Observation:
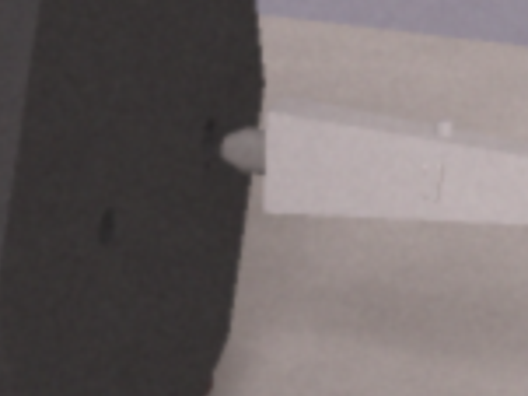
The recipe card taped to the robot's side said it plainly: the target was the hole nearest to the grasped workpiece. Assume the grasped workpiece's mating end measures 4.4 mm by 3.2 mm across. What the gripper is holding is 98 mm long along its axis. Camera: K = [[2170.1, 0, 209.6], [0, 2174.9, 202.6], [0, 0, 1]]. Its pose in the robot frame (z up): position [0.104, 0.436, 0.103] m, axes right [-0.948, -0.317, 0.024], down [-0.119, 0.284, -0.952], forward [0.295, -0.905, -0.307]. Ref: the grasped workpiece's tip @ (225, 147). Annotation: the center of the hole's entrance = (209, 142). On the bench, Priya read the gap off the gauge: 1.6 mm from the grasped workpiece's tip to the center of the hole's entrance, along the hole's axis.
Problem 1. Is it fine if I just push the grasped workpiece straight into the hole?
Yes. It's lined up and straight, so guide it straight in.

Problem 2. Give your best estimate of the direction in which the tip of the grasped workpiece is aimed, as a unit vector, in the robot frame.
[1.00, 0.00, 0.01]

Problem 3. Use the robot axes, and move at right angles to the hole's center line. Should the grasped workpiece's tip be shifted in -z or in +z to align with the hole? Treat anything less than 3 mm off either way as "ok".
ok

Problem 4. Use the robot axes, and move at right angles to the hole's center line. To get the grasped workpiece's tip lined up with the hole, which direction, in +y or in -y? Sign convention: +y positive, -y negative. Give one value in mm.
0

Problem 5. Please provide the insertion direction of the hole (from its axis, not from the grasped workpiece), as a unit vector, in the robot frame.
[1.00, 0.00, 0.00]
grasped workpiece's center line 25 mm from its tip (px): (478, 178)
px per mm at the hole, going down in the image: 10.3
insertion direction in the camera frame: [-0.95, -0.12, 0.29]
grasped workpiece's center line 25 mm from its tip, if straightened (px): (478, 177)
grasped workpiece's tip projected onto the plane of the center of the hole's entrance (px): (209, 145)
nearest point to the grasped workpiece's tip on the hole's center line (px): (225, 144)
